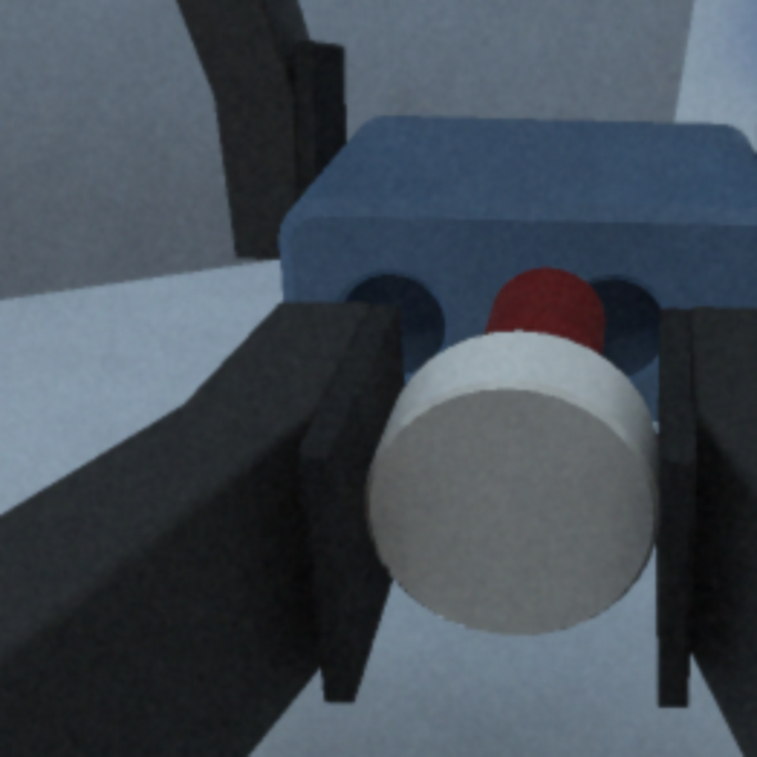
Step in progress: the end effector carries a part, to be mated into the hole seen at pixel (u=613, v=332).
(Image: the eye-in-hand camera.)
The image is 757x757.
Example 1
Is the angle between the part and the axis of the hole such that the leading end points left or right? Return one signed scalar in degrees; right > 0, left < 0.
2
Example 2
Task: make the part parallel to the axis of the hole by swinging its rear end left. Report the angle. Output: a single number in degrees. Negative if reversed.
-2
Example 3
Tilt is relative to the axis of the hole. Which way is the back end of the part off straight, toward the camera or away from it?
Away from the camera, by 3°.
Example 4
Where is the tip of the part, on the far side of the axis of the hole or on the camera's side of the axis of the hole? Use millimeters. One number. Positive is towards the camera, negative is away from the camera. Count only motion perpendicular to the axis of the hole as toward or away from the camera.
5.6
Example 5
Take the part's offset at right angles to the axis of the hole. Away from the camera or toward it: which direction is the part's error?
Toward the camera.
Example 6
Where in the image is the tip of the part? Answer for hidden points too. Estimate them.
(547, 321)
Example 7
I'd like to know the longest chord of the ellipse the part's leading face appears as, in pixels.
115 px
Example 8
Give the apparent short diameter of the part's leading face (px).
105 px
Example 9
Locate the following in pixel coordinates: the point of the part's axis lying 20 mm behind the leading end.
(532, 404)
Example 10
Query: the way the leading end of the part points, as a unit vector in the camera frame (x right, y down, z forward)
[0.01, -0.41, 0.91]
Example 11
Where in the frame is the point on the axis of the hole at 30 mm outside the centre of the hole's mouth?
(617, 439)
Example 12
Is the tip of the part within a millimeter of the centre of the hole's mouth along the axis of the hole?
No
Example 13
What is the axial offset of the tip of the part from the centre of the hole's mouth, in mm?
12.8 mm
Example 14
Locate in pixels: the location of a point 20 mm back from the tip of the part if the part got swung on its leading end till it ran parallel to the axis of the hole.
(540, 394)
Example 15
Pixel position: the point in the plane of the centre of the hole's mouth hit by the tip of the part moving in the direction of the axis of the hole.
(551, 284)
